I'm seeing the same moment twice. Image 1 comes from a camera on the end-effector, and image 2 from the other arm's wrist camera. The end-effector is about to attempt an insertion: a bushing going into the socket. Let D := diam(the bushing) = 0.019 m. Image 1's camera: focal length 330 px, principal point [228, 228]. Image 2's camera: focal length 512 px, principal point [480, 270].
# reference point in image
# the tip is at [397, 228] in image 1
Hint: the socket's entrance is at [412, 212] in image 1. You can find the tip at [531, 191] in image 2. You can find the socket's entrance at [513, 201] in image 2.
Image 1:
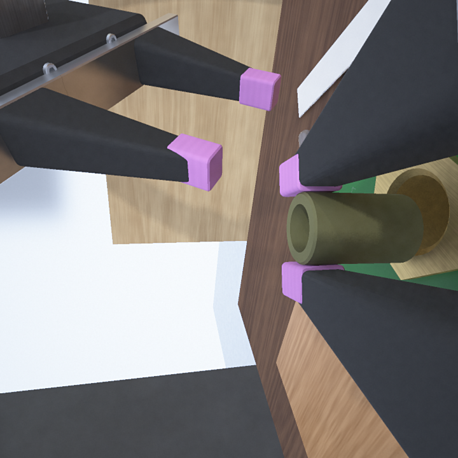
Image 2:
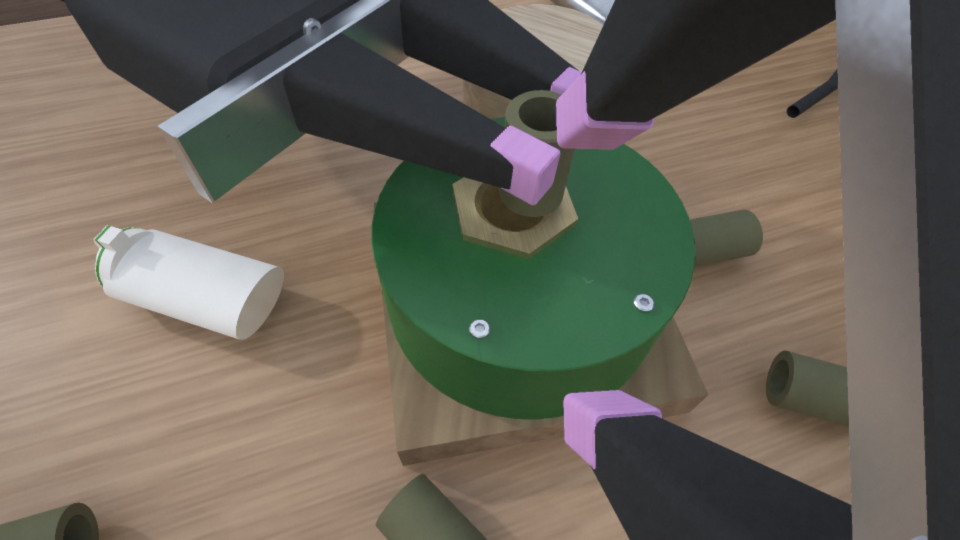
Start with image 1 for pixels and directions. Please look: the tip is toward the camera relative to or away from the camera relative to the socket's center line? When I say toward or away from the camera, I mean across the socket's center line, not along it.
Away
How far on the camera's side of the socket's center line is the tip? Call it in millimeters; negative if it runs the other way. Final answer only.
-3
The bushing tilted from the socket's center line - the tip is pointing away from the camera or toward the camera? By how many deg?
1° toward
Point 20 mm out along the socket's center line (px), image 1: [345, 212]
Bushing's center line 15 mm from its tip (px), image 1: [347, 228]
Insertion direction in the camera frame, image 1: [0.98, -0.02, 0.22]
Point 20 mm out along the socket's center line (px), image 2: [519, 150]
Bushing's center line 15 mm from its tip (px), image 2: [537, 154]
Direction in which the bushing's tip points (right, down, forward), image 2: [-0.03, 0.54, 0.84]
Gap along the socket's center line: 2 mm
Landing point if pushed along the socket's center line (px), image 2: [530, 196]
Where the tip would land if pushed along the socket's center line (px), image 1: [404, 228]
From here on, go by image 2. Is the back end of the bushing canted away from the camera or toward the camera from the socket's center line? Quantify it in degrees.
2° toward
